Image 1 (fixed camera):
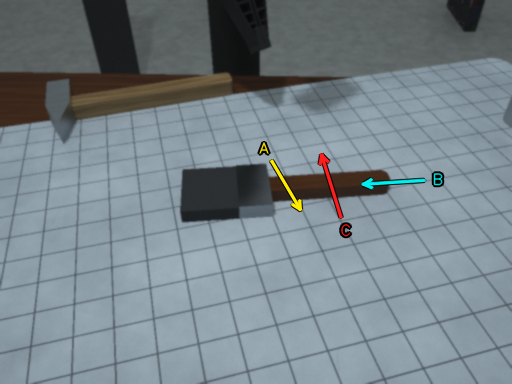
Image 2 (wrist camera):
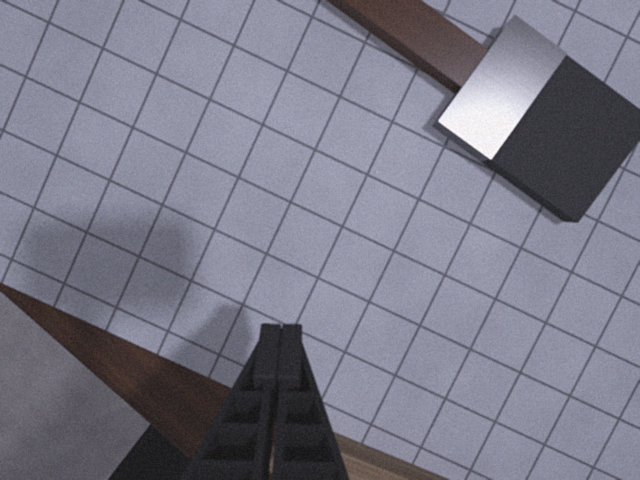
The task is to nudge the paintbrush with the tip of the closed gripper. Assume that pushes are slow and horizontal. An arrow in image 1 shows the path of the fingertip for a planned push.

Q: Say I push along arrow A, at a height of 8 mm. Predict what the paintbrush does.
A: It slides, and turns clockwise by about 25° (seen from above).
